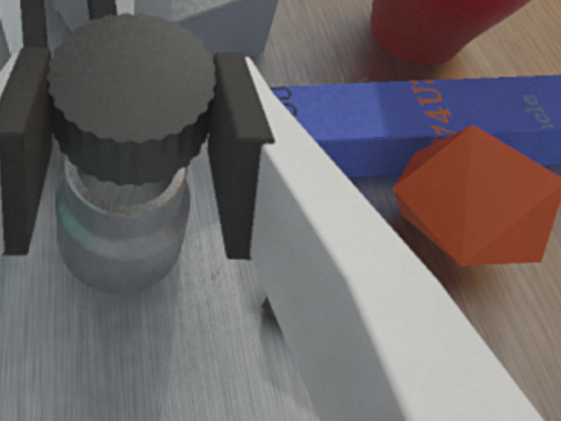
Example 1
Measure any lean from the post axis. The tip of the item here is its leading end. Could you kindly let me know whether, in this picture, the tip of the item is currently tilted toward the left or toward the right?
The tip is tilted toward the right.

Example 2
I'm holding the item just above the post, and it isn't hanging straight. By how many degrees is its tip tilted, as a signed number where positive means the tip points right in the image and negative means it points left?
2°

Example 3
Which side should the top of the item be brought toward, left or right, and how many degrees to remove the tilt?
Right, 2°

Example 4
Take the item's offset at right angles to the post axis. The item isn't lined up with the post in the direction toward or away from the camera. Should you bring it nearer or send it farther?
Farther
